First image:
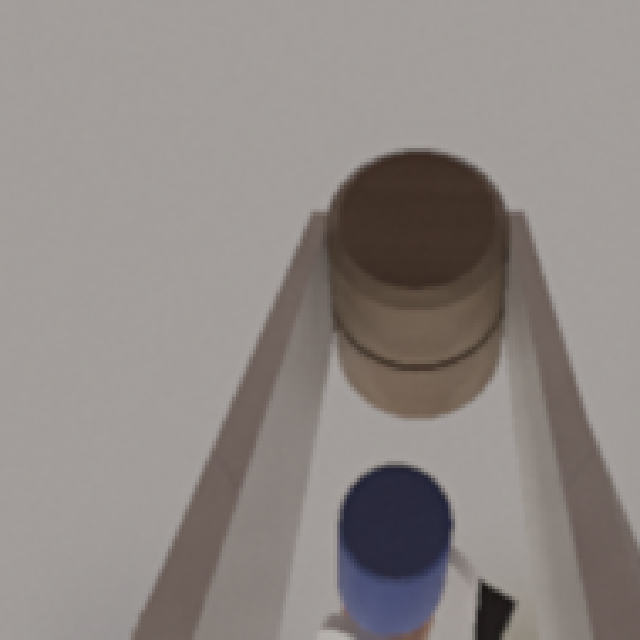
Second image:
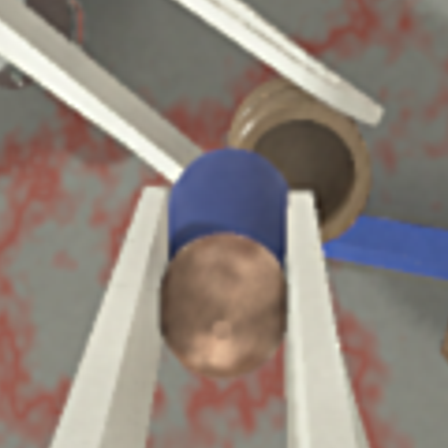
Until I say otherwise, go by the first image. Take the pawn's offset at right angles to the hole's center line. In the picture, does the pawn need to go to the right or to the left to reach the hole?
It needs to go to the right.
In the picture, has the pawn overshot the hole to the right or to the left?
It has overshot to the left.
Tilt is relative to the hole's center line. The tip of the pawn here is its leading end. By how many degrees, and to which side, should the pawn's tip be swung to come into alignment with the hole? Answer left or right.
3 degrees, left
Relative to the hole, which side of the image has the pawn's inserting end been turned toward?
Right
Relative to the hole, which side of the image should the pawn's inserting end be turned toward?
Left
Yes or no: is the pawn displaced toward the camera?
Yes
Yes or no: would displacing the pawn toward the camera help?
No
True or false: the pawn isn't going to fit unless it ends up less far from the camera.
False
